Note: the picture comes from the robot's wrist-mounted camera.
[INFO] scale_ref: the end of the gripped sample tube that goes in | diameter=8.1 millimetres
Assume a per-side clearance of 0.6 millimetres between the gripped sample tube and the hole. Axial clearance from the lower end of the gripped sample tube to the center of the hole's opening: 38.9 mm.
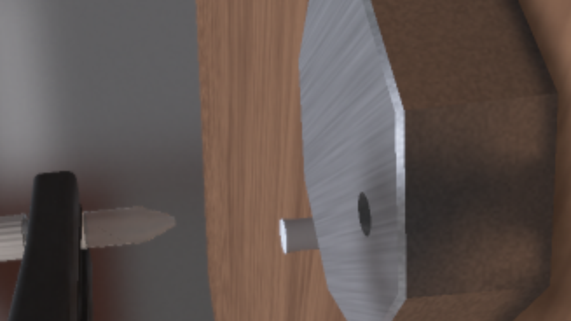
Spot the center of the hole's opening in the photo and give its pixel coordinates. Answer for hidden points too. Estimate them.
(364, 214)
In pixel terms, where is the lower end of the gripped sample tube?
(175, 221)
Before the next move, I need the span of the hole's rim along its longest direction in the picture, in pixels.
45 px
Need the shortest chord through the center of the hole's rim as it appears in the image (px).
12 px
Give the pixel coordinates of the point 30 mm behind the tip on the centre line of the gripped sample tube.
(41, 234)
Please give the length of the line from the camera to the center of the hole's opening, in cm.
16.7 cm
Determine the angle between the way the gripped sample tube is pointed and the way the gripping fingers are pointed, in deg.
91°
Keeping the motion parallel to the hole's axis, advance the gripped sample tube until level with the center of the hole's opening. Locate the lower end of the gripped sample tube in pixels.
(355, 203)
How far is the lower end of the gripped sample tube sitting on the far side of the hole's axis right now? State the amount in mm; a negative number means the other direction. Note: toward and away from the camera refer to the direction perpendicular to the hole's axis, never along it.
6.0
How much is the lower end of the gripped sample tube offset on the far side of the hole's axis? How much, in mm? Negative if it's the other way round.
6.0
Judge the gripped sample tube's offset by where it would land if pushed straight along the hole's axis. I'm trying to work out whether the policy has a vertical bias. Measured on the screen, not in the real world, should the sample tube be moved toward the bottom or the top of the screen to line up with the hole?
Bottom
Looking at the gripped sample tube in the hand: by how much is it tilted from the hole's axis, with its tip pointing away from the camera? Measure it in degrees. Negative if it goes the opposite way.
-1
